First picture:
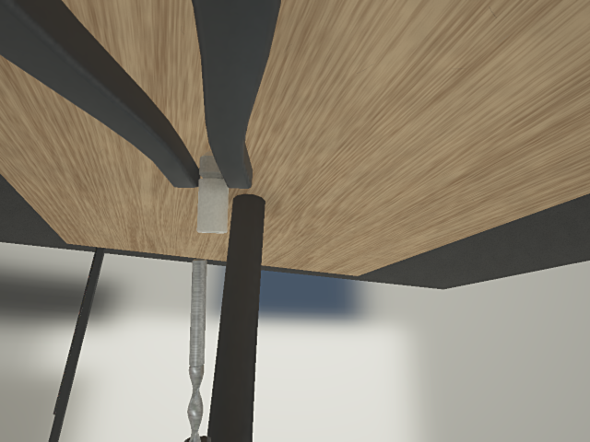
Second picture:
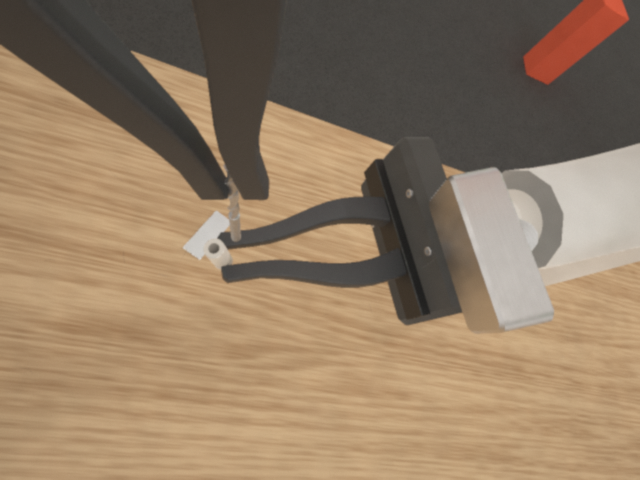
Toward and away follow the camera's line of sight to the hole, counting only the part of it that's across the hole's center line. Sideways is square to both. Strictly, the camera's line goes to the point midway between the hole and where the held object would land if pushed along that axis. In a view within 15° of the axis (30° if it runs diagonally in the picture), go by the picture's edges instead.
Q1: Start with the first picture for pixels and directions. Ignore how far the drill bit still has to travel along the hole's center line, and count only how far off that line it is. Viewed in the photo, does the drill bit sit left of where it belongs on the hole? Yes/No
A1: Yes

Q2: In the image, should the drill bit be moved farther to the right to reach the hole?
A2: Yes

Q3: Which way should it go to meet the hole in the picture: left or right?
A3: Right

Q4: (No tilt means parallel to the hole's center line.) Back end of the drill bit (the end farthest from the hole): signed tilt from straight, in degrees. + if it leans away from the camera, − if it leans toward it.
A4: -7.0°

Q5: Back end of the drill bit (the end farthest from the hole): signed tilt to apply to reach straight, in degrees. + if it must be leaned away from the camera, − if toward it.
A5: 7.0°

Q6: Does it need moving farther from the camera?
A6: Yes.

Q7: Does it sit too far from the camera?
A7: No.

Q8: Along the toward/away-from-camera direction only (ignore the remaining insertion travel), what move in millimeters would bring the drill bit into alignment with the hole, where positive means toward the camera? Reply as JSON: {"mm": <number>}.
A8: {"mm": -10.6}
